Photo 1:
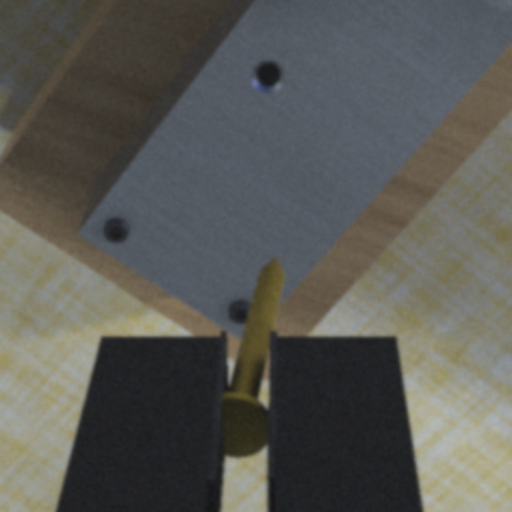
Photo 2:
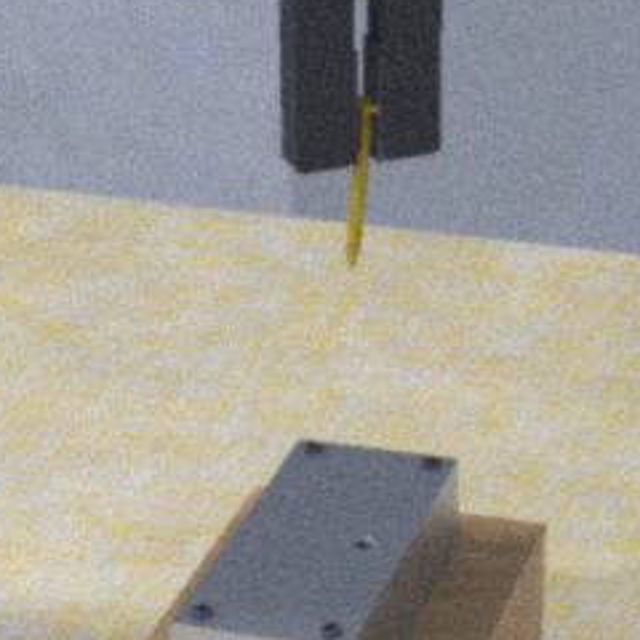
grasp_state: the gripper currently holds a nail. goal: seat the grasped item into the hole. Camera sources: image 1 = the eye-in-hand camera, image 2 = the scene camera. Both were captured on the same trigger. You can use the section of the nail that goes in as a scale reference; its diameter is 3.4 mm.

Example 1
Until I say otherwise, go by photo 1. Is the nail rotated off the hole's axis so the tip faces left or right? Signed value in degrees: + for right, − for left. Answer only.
6

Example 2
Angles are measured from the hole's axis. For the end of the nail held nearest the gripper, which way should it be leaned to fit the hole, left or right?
right

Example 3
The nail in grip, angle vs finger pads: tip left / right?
Right

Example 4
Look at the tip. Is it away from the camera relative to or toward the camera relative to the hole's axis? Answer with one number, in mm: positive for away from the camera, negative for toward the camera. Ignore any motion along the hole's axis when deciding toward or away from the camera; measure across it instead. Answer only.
1.8

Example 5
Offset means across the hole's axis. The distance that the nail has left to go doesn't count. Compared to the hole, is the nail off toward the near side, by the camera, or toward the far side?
Toward the far side, 1.8 mm.
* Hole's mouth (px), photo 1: (268, 76)
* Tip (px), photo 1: (276, 258)
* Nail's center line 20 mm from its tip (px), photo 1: (257, 336)
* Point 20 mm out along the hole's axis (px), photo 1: (266, 116)
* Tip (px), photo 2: (350, 271)
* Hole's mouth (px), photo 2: (363, 542)
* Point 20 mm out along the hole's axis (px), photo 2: (363, 465)
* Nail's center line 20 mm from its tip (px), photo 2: (359, 185)
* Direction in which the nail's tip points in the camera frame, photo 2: [-0.03, 0.90, 0.44]
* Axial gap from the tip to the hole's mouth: 67.1 mm
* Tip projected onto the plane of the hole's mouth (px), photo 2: (352, 540)
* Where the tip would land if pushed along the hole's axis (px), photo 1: (279, 86)

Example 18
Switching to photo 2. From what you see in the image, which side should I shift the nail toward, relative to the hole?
The right

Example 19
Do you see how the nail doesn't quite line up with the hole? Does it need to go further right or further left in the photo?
It needs to go further right.

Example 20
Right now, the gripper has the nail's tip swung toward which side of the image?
Left
